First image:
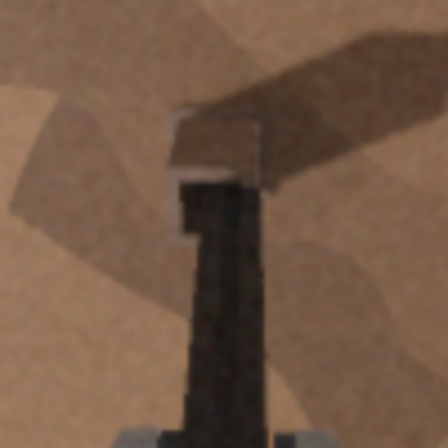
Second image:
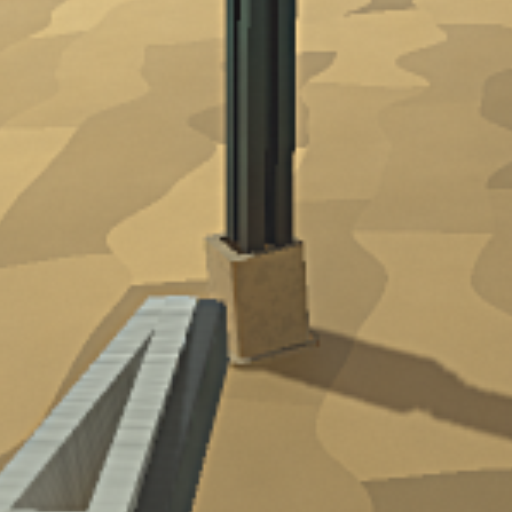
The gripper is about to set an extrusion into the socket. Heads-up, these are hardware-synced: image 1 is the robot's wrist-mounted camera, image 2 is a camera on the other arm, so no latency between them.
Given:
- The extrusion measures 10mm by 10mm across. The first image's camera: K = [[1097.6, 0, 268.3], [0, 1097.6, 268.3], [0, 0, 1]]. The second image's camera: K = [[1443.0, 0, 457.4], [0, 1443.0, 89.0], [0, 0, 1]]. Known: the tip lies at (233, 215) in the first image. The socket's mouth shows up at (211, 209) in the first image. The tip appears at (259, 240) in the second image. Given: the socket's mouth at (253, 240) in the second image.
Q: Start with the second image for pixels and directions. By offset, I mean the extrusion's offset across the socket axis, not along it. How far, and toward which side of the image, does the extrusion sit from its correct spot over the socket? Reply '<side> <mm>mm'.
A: right 1mm
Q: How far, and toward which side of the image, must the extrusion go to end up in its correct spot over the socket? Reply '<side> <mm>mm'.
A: left 1mm
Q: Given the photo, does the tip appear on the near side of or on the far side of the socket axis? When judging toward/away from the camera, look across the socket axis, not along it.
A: Near side
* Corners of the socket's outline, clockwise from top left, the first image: (179, 181), (241, 182), (241, 236), (181, 234)
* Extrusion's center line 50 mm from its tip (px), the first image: (228, 370)
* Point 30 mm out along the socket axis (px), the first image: (197, 301)
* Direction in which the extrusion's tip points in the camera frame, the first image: [-0.02, -0.46, 0.89]
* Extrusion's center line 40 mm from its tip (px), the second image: (260, 47)
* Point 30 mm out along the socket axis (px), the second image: (242, 98)
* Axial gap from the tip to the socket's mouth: 1 mm
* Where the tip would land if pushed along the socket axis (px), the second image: (260, 247)
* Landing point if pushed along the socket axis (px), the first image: (233, 211)
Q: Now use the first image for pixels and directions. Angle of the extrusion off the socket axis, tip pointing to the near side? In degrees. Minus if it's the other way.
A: -4
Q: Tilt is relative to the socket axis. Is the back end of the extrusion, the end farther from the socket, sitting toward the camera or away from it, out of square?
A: Toward the camera
